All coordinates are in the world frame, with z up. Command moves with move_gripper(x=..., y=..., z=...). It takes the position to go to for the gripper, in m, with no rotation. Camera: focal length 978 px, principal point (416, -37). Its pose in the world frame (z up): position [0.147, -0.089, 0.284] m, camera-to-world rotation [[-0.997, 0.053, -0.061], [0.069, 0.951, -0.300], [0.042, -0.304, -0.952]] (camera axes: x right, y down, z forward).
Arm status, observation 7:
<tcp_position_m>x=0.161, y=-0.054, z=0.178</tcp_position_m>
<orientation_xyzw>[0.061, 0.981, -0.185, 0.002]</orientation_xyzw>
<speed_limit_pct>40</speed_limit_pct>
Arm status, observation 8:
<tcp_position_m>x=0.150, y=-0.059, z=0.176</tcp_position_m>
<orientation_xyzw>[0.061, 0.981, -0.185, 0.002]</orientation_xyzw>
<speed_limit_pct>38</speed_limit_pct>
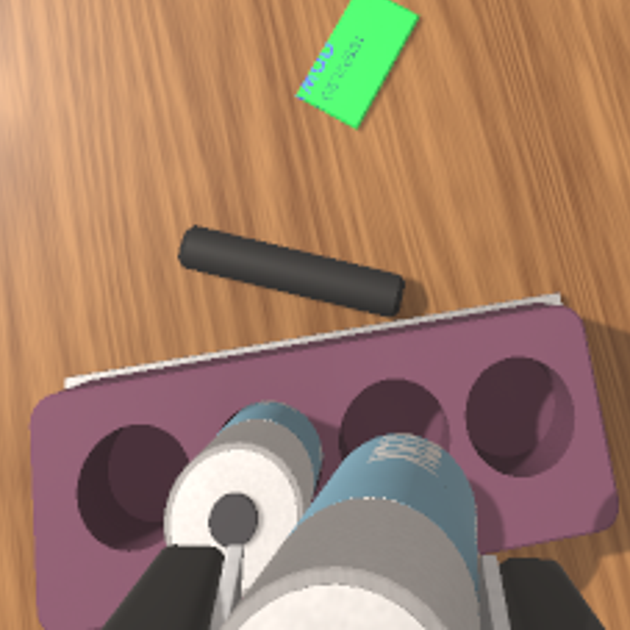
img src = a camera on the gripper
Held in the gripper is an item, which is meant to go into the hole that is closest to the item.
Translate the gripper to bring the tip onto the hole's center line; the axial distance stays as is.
move_gripper(x=0.149, y=-0.060, z=0.176)
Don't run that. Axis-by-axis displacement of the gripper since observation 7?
x=-0.011, y=-0.005, z=-0.002
